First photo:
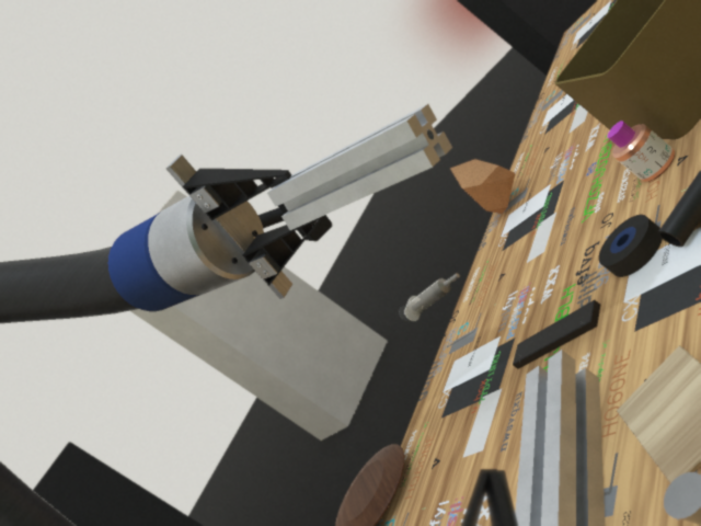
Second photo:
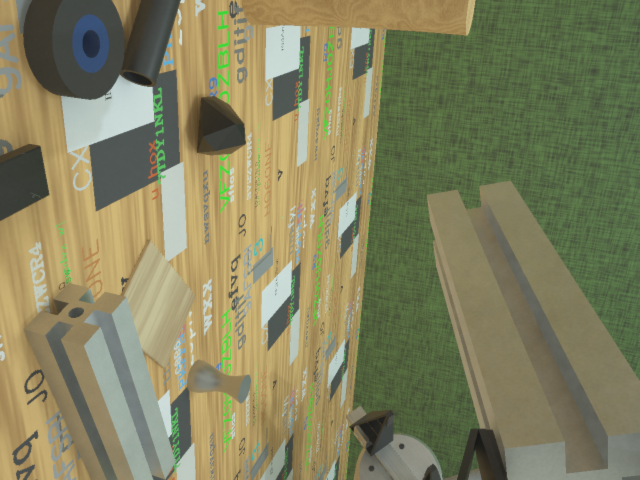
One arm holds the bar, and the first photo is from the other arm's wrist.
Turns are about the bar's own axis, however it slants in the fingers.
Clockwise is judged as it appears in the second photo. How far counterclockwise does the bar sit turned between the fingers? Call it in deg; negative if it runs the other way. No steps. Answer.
+11
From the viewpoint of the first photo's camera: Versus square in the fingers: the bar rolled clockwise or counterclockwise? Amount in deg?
11° clockwise
